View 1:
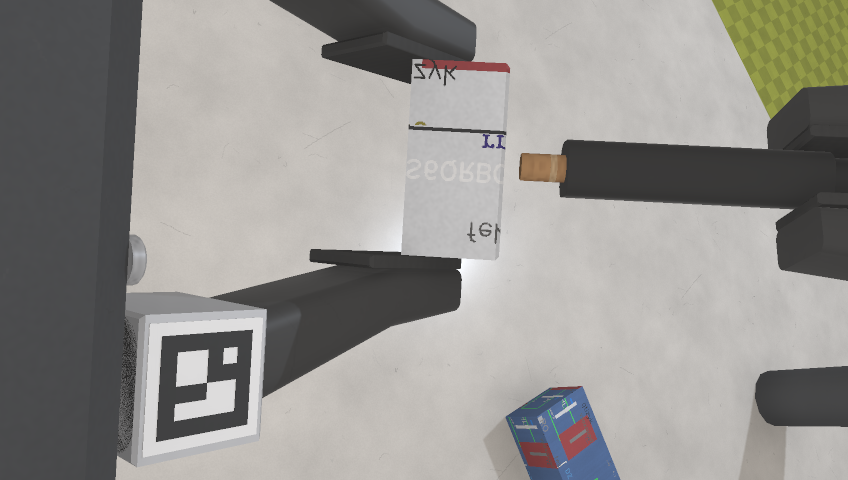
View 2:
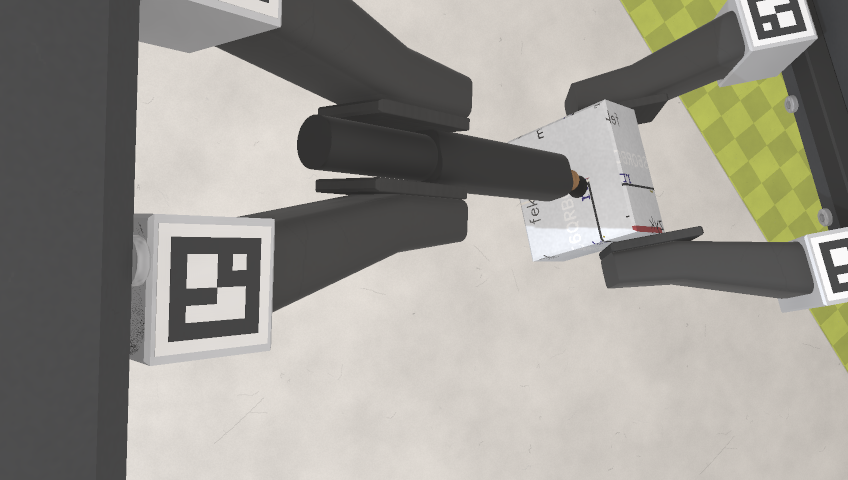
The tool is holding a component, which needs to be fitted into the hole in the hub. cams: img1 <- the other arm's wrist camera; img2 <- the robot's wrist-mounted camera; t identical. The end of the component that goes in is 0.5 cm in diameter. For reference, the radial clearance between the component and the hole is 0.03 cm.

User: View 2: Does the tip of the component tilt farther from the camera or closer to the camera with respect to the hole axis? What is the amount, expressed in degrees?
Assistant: 0°
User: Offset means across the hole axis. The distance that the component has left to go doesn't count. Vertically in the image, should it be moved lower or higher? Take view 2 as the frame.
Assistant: Lower
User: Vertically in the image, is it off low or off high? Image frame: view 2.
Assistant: High
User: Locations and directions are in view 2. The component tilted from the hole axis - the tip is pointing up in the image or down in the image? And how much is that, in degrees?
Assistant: 0°
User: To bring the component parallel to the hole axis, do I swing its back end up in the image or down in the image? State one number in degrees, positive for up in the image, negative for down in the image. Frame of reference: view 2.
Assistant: 0
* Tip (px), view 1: (520, 166)
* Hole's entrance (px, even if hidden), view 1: (500, 159)
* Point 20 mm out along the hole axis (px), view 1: (611, 165)
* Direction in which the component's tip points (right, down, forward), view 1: [-1.00, -0.05, 0.04]
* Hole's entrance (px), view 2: (577, 186)
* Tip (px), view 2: (570, 180)
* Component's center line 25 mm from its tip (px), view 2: (510, 171)
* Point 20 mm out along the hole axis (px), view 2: (531, 179)
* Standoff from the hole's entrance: 4 mm
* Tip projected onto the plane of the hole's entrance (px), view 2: (578, 181)
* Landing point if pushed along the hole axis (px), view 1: (500, 165)
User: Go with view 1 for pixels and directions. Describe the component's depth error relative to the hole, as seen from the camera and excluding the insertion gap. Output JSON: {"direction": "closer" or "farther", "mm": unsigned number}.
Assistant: {"direction": "closer", "mm": 1}
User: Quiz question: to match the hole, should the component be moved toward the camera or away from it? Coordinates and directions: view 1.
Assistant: Away from it
